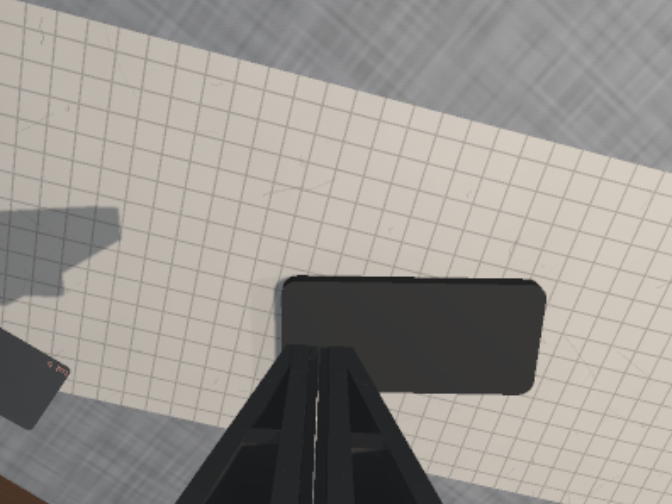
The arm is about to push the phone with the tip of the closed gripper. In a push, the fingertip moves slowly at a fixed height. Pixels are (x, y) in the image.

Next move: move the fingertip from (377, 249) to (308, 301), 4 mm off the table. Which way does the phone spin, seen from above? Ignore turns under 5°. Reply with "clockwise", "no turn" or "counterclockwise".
counterclockwise
